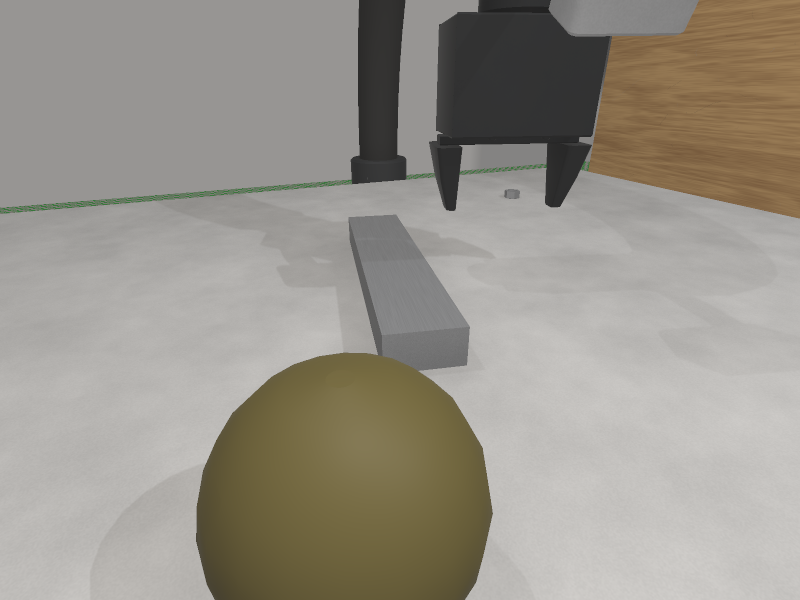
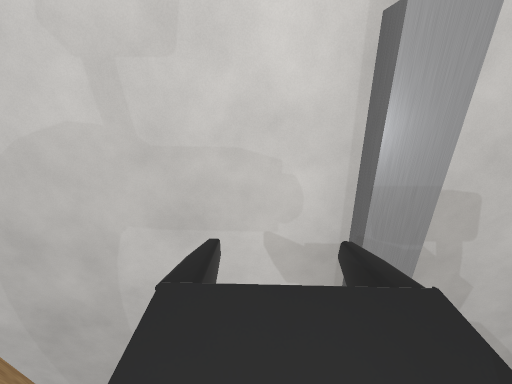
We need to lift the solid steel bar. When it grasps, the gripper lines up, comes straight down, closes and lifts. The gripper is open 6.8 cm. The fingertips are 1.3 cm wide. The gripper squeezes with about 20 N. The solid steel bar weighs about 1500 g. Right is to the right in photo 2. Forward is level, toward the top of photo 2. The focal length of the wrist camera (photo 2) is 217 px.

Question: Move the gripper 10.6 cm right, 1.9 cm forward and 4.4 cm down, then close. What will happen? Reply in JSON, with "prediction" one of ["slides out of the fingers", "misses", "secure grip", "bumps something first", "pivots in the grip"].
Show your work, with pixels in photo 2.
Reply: Open fingertips: [376, 186] and [472, 188]
Their height above the table: 0.3 cm
Way in: a finger hits the solid steel bar at [391, 190].
Answer: {"prediction": "bumps something first"}

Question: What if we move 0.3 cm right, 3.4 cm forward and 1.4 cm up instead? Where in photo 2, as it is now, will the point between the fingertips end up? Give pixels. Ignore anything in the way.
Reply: [293, 209]

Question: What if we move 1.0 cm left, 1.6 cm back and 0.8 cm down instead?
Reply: [261, 260]

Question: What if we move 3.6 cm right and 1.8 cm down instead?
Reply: [333, 231]

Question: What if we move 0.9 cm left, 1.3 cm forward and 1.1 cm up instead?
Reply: [265, 242]

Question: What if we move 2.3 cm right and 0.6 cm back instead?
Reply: [318, 257]

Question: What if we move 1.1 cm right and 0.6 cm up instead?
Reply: [299, 255]
